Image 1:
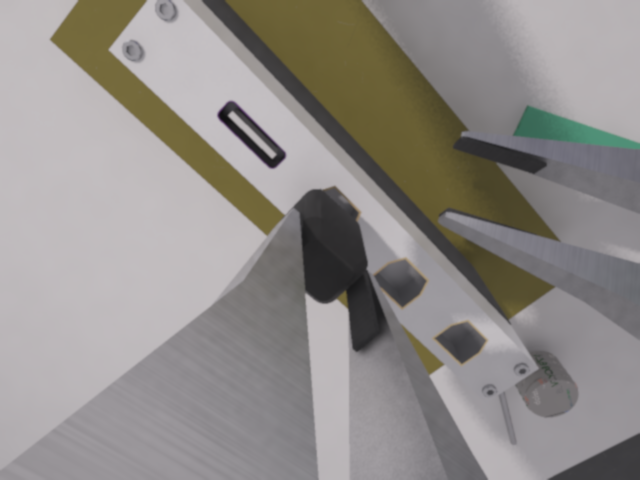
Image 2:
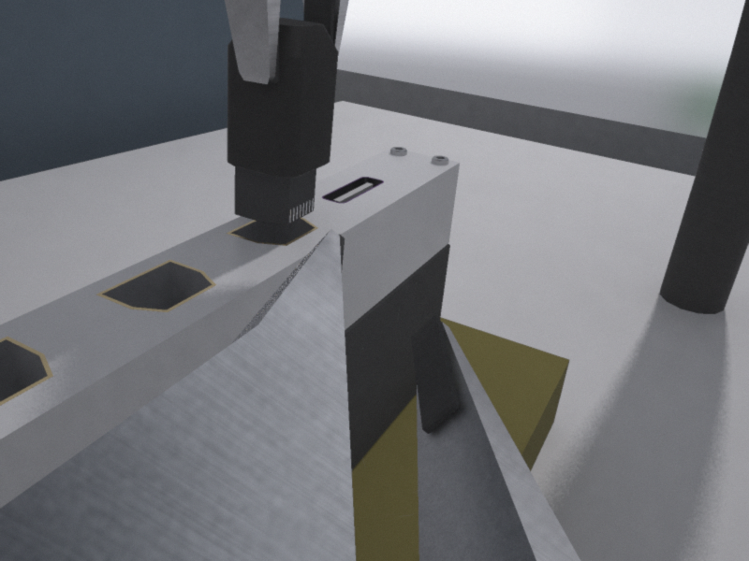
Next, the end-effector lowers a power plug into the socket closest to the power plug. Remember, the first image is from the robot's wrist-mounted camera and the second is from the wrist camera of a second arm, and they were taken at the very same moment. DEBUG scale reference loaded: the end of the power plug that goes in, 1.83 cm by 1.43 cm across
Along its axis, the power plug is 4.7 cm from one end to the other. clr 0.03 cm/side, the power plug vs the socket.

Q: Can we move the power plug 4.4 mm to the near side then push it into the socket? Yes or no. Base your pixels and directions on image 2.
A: No. Tilt the power plug's tail end 2.3° left, pivoting on its leading end. Roll it 3.6° clockwise, as seen from its tail end. Then make that move, and guide it straight in.

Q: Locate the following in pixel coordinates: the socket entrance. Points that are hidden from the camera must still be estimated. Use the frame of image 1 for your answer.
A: [332, 213]

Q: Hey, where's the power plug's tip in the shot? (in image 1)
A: [320, 214]

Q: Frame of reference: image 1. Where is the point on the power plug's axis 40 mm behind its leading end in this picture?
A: [319, 260]

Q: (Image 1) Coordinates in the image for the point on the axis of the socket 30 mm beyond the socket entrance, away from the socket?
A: [334, 249]

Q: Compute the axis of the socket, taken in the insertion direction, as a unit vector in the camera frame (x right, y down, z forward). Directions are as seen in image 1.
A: [0.00, -0.41, 0.91]

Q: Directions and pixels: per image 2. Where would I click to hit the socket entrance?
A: [276, 228]

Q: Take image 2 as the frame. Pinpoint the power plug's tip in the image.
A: [277, 211]

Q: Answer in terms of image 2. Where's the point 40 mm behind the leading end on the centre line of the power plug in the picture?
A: [284, 52]

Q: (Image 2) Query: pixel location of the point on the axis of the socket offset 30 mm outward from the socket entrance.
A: [276, 112]

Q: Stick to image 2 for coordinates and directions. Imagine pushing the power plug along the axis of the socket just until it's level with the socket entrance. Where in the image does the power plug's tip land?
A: [277, 222]

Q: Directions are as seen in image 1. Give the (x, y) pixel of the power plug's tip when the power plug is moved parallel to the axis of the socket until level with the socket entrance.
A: [320, 211]
